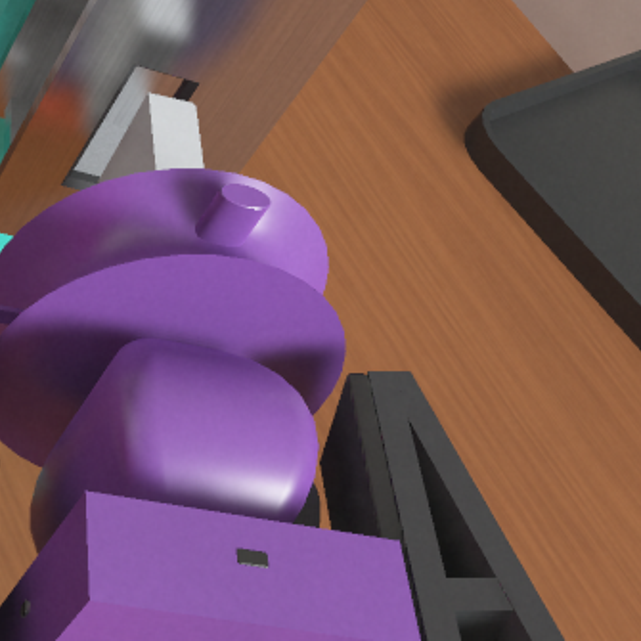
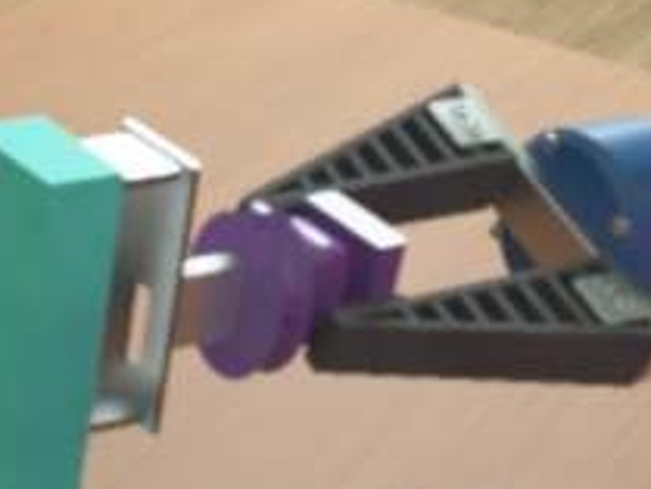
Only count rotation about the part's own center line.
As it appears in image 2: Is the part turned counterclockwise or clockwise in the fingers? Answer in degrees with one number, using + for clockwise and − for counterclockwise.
-18

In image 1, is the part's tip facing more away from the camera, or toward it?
Away

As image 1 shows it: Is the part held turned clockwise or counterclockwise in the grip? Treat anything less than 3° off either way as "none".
Clockwise

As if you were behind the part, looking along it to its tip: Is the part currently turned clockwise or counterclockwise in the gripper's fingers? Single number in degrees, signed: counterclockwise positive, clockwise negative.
-18

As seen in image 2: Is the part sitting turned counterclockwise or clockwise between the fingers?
Counterclockwise
